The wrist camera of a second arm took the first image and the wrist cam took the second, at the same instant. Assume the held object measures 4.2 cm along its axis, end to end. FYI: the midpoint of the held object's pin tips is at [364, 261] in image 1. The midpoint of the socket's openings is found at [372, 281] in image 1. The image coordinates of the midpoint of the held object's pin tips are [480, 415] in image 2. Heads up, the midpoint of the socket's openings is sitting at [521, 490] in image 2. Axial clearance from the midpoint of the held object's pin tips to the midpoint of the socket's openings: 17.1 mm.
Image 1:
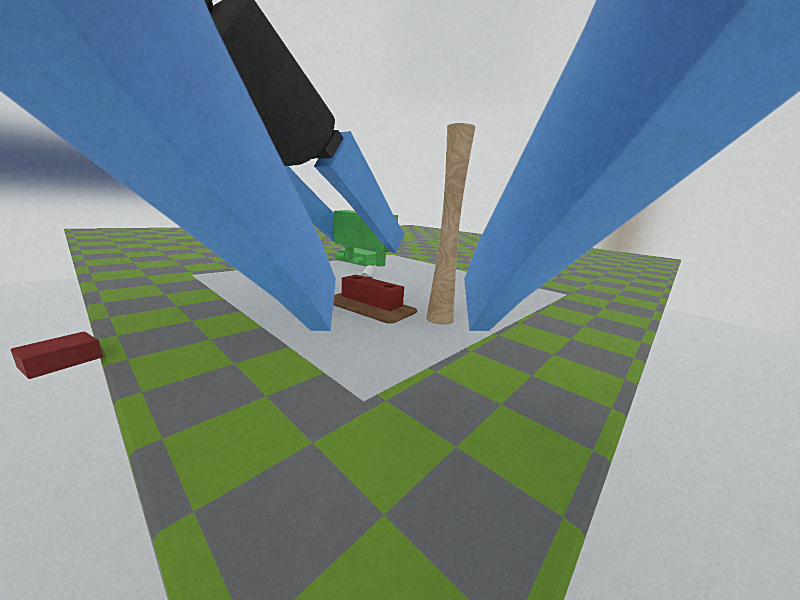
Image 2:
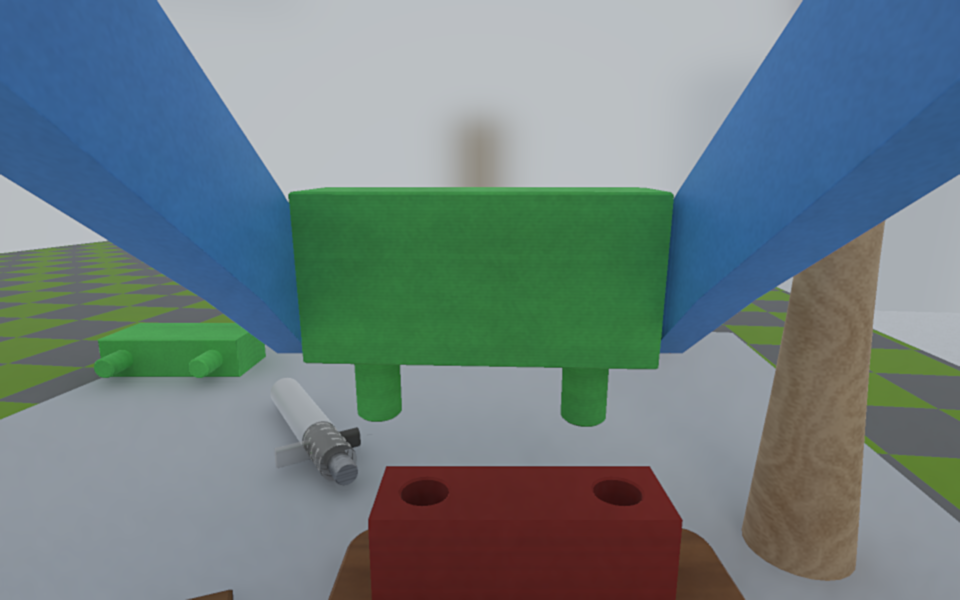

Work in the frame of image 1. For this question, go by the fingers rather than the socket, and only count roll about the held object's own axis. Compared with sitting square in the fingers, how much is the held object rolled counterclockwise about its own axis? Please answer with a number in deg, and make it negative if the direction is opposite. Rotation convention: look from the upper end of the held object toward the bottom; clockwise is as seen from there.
-3.0
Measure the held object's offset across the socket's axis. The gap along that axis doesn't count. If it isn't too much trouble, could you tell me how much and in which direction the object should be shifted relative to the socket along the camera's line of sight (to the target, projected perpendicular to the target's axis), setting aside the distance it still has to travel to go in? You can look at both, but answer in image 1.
4.0 mm toward the camera
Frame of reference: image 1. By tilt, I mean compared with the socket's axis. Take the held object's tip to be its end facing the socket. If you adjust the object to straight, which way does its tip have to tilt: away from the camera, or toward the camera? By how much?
Toward the camera, 1.9 degrees
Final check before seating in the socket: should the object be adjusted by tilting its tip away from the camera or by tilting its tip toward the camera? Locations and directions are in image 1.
It should be adjusted by tilting its tip 1.9° toward the camera.
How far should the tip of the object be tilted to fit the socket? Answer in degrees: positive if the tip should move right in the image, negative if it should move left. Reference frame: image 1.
-1.8°
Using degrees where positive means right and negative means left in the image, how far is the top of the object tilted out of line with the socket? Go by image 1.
-1.8°
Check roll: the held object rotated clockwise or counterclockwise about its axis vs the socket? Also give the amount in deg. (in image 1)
clockwise, 3.0 degrees
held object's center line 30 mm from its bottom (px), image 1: [364, 227]
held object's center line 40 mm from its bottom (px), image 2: [480, 203]
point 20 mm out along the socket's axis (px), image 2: [523, 397]
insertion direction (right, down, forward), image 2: [0.00, 0.98, 0.21]
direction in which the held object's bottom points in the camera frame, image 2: [0.00, 0.97, 0.25]
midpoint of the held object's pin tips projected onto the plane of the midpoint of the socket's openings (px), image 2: [480, 495]
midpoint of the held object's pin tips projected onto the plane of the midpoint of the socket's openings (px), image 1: [363, 280]
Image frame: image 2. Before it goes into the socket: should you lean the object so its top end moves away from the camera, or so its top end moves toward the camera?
away
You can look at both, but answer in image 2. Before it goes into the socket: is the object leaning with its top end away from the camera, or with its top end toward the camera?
toward
